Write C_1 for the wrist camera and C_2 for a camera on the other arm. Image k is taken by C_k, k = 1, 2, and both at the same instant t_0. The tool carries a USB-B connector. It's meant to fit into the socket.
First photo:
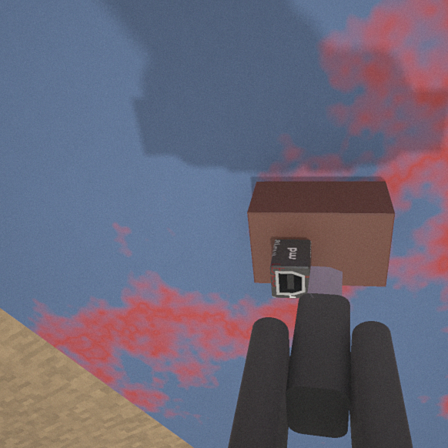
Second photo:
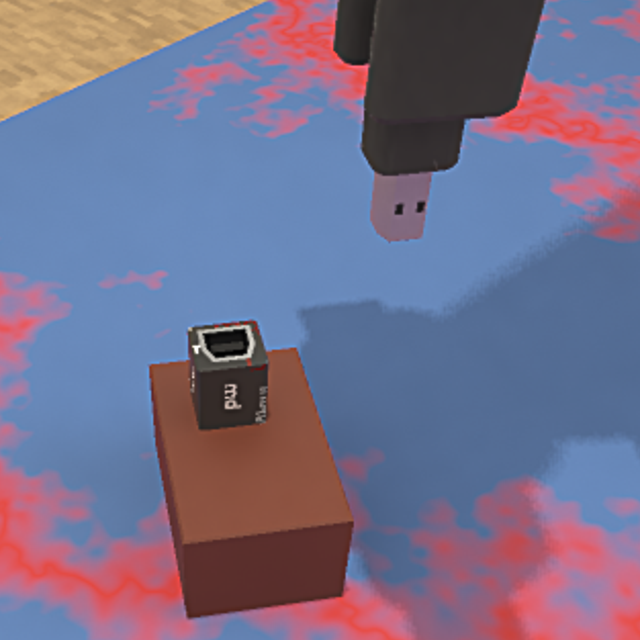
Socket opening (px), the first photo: (290, 283)
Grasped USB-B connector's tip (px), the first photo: (326, 279)
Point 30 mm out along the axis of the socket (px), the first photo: (283, 356)
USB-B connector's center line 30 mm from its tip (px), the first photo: (318, 391)
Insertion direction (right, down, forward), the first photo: [0.11, -0.53, 0.84]
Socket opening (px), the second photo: (227, 343)
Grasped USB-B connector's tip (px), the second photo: (398, 229)
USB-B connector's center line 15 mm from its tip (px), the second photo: (411, 138)
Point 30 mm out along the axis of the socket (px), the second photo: (226, 201)
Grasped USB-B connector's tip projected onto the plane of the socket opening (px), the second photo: (377, 365)
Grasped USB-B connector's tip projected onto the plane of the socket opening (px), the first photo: (325, 215)
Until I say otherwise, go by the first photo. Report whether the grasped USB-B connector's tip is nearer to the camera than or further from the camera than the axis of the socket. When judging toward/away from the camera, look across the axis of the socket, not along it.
Nearer
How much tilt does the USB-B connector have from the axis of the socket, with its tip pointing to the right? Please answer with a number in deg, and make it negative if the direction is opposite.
3.0
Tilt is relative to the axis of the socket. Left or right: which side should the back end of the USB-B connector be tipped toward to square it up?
Right
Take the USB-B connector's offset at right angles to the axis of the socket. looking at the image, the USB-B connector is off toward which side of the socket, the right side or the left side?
the right side
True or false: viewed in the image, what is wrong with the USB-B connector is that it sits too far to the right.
True
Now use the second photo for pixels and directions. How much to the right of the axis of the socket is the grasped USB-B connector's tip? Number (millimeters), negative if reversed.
28.8
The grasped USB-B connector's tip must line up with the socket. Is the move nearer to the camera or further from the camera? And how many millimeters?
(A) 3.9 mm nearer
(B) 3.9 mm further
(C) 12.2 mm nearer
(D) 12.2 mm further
B
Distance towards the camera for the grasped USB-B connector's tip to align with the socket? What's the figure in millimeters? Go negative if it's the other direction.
-3.9
